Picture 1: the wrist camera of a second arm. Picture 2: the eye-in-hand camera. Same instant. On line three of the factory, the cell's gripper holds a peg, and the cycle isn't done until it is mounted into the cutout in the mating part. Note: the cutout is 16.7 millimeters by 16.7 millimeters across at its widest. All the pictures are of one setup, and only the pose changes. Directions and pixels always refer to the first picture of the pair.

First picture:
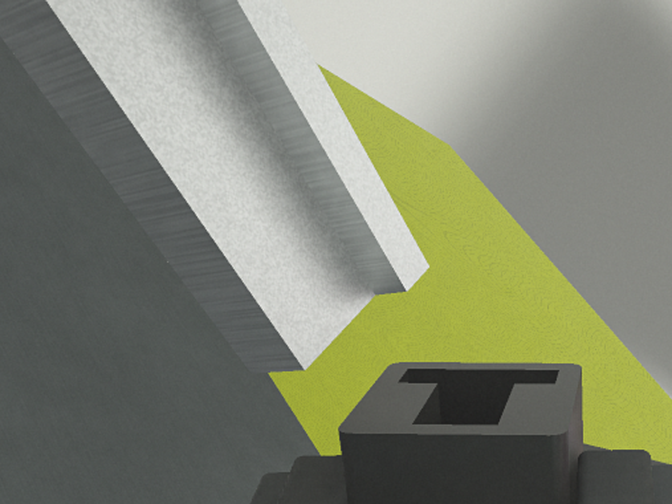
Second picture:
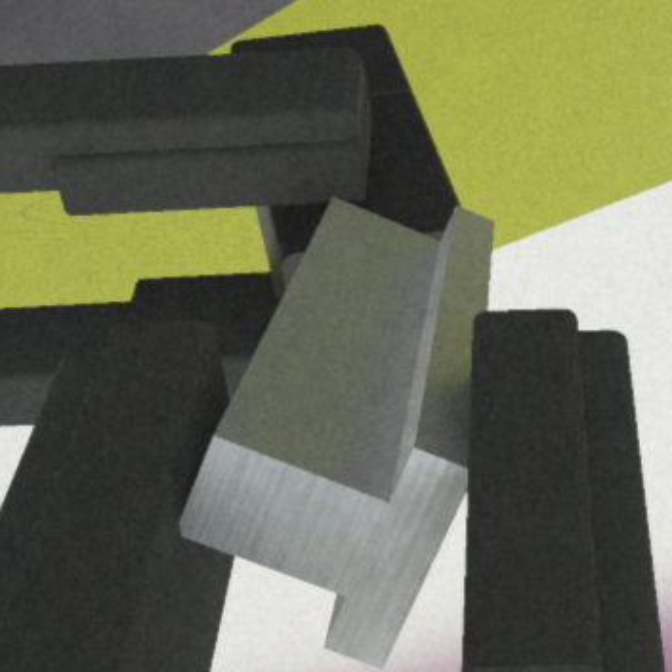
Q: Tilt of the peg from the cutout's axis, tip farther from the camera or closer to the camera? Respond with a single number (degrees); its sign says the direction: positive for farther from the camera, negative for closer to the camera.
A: 10
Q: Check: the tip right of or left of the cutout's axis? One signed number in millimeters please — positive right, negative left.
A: -13.3

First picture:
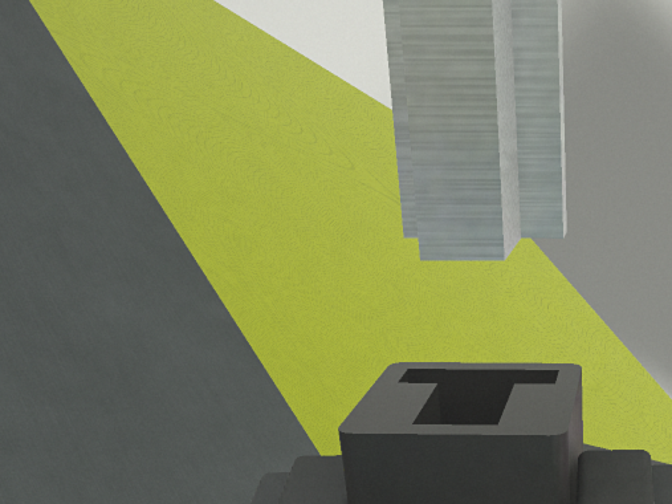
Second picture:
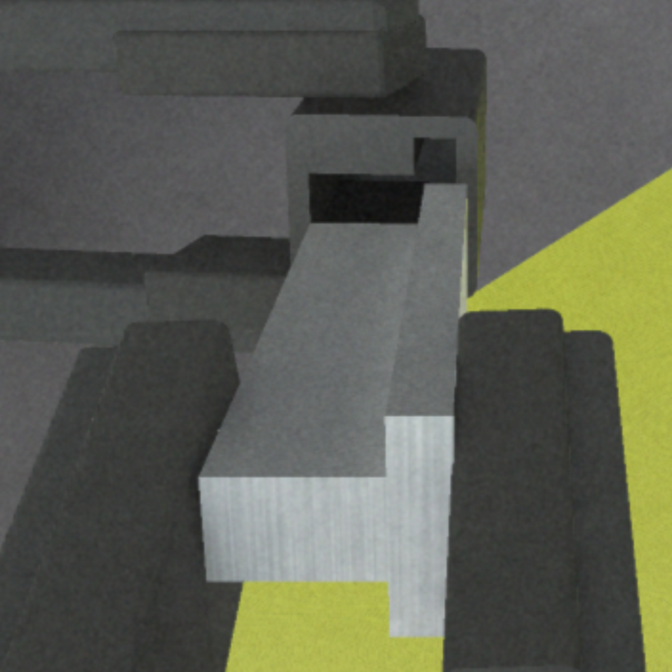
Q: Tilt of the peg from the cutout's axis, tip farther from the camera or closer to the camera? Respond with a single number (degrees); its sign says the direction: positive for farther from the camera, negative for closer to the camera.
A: -1
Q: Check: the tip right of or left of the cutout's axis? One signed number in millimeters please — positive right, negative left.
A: 1.7

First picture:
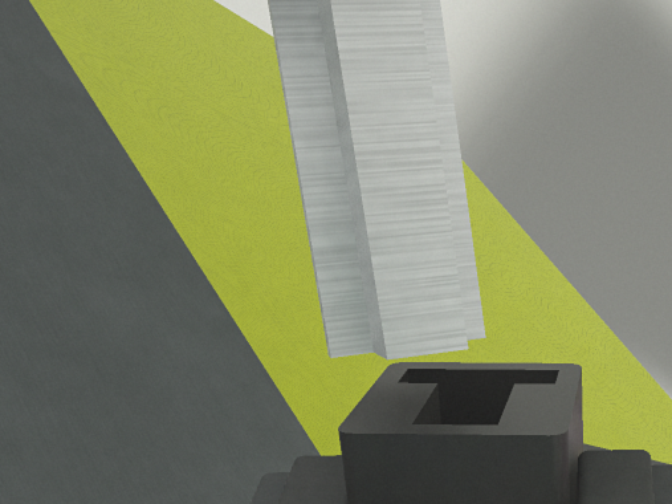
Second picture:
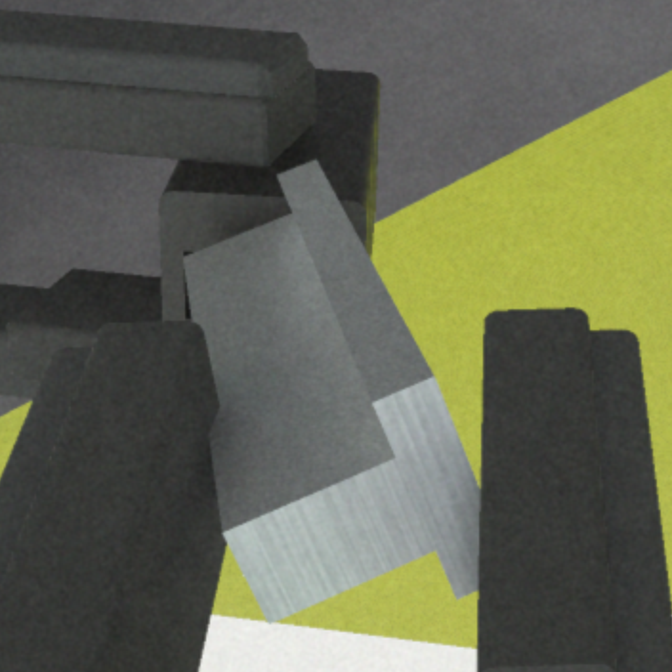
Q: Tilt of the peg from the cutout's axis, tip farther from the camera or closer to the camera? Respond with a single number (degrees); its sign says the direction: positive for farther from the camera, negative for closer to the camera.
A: -12
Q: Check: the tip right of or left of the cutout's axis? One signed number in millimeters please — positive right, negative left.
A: -5.1

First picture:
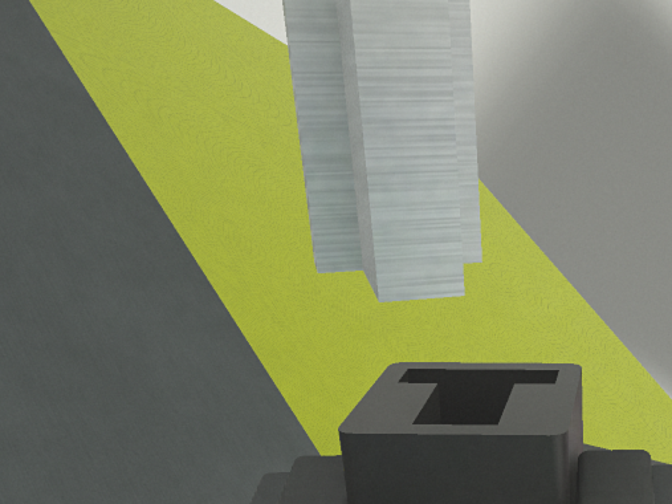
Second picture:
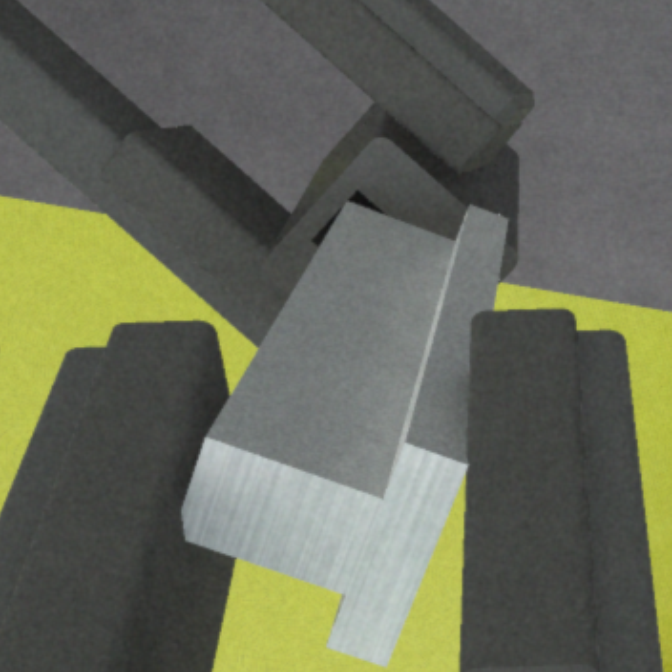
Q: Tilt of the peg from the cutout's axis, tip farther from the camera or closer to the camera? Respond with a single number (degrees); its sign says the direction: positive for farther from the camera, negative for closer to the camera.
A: 2
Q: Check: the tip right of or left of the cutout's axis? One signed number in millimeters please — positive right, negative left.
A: -5.1
